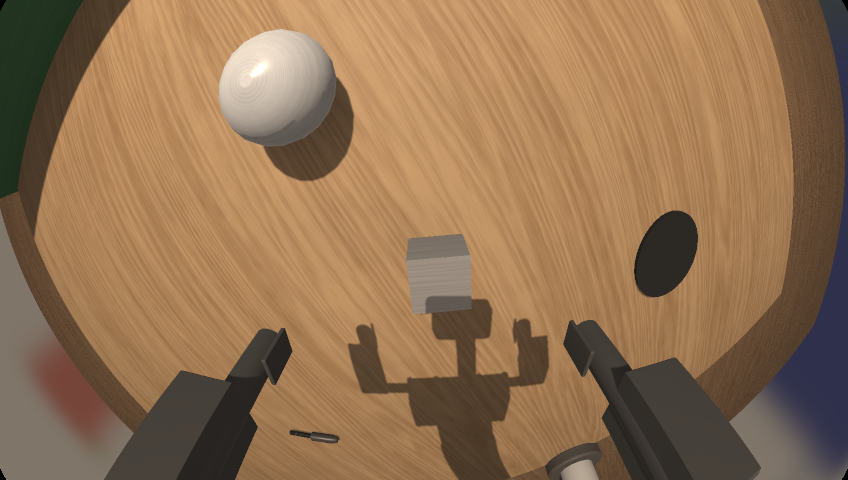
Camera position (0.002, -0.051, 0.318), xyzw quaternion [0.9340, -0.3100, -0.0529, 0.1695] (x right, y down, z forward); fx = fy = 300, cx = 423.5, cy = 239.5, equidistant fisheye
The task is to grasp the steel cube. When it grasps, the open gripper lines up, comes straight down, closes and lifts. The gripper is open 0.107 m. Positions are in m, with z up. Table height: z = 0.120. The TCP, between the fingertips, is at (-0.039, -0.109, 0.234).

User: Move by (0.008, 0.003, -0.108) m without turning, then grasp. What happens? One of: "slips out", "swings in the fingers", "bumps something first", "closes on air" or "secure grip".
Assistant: slips out

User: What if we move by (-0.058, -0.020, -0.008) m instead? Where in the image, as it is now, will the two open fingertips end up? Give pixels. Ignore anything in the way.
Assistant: (261, 396) and (466, 407)

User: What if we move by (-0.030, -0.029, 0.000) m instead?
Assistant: (298, 403) and (528, 402)

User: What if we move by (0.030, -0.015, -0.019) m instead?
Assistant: (376, 303) and (611, 290)

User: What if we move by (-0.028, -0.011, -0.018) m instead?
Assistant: (285, 354) and (506, 354)
